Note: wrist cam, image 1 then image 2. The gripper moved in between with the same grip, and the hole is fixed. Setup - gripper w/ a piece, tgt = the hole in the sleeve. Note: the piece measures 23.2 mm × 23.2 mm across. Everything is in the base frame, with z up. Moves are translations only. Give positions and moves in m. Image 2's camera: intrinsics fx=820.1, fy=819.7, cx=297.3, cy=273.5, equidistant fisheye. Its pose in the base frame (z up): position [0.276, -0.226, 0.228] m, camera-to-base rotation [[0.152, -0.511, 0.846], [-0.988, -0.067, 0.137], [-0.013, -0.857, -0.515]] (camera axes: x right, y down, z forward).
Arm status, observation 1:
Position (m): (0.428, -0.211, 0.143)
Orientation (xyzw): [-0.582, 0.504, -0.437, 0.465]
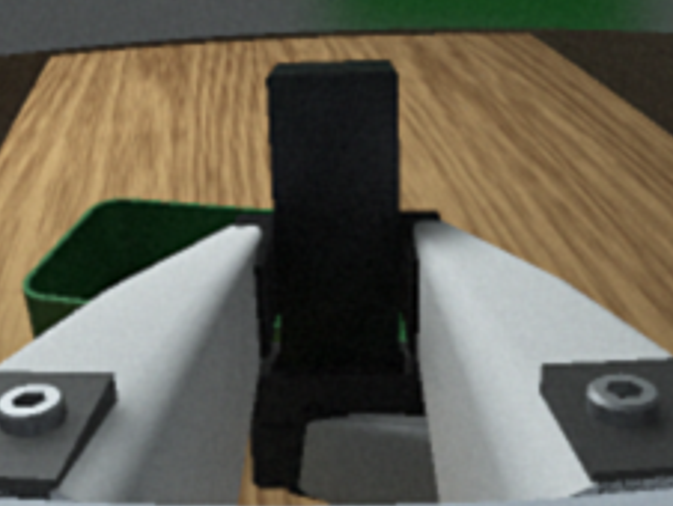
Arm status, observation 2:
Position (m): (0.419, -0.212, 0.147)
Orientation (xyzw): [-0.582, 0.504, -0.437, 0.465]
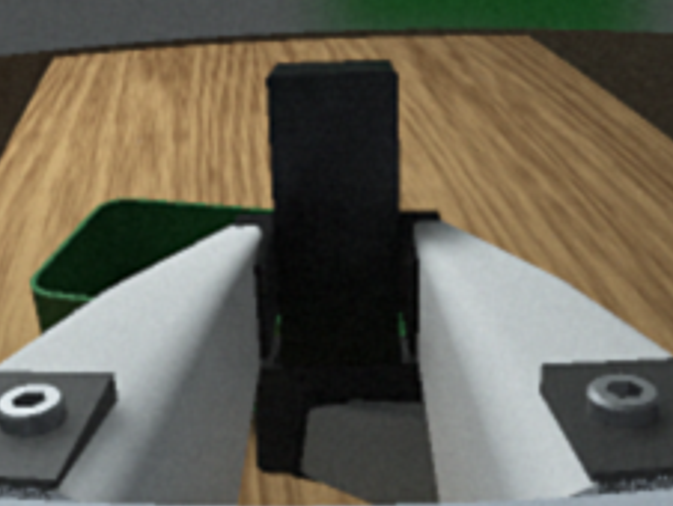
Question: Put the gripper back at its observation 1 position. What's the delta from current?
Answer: (0.009, 0.001, -0.004)
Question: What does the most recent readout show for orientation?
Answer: [-0.582, 0.504, -0.437, 0.465]
